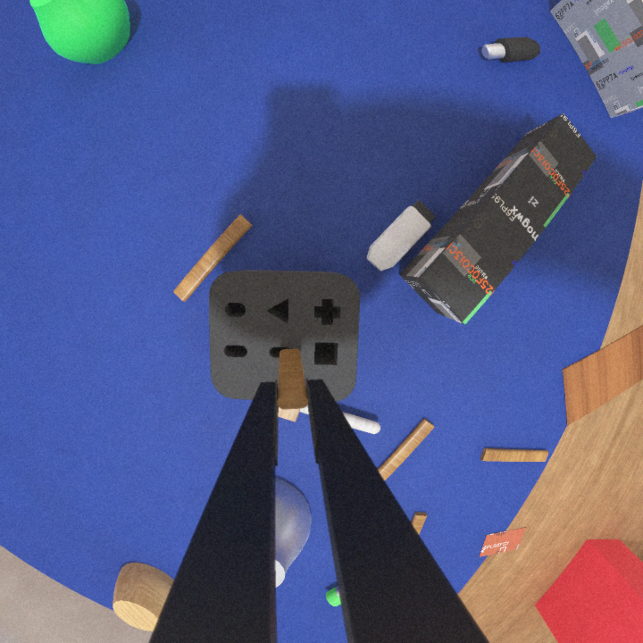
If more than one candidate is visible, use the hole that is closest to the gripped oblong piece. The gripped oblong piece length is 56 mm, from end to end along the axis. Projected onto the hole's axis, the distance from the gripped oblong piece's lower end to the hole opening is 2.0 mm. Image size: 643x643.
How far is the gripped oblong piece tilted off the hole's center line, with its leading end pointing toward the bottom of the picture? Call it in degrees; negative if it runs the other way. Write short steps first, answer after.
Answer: Leading end at (290, 353)
50 mm back along its center line: (292, 395)
If it were straight, that would be at (282, 392)
The difference has a component of 3.2 px toward the bottom of the picture
At about 3.0 px/mm, that's 3.2 / 3.0 = 1.1 mm
Its rear end leans asin(1.1 / 50) = 1° that way, so its leading end points toward the top of the picture
Answer: -1
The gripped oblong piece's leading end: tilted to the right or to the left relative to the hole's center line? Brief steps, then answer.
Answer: Leading end at (290, 353)
50 mm back along its center line: (292, 395)
If it were straight, that would be at (282, 392)
The difference has a component of 9.9 px to the right
At about 3.2 px/mm, that's 9.9 / 3.2 = 3.1 mm
Its rear end leans asin(3.1 / 50) = 4° that way, so its leading end points to the left
Answer: left
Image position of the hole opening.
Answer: (280, 352)
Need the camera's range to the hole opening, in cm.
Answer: 16.5 cm
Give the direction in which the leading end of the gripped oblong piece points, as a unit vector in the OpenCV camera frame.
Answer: [-0.10, -0.17, 0.98]
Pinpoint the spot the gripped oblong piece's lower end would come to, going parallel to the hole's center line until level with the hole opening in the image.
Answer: (290, 352)
